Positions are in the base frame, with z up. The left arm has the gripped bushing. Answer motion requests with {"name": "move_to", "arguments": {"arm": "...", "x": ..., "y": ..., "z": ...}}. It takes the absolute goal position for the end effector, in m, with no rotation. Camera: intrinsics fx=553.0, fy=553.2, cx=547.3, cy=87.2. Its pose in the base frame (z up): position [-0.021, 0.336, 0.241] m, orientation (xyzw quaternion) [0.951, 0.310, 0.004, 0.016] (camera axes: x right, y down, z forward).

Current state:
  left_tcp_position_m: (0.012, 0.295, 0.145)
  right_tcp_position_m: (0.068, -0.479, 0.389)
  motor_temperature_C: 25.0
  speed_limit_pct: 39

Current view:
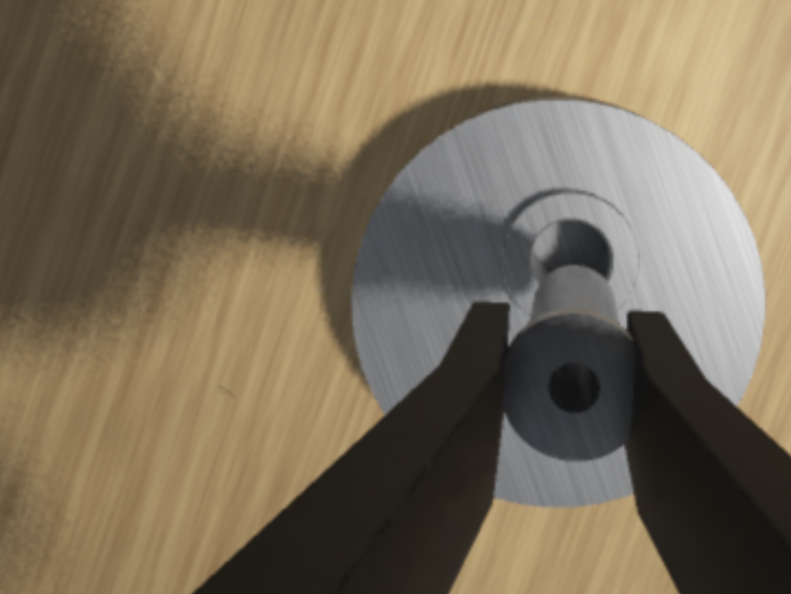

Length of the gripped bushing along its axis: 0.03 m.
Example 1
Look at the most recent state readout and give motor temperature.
25.0 C
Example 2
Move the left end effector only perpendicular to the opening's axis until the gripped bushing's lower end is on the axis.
{"name": "move_to", "arguments": {"arm": "left", "x": 0.010, "y": 0.297, "z": 0.145}}
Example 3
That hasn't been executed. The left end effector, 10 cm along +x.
{"name": "move_to", "arguments": {"arm": "left", "x": 0.112, "y": 0.295, "z": 0.145}}
